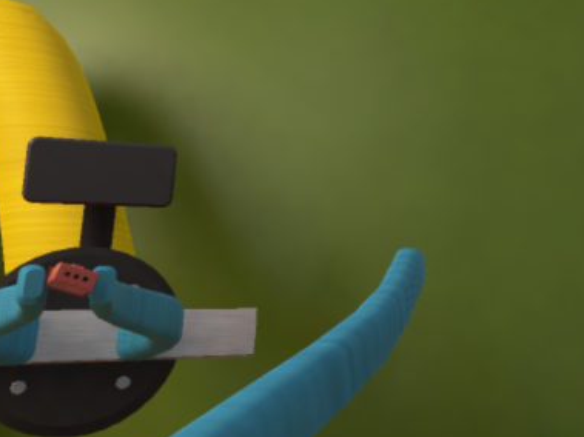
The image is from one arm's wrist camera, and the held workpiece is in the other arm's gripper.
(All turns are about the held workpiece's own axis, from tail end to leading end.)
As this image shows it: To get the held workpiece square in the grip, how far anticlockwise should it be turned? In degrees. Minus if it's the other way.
17
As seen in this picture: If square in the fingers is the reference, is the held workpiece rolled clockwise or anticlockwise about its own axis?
clockwise
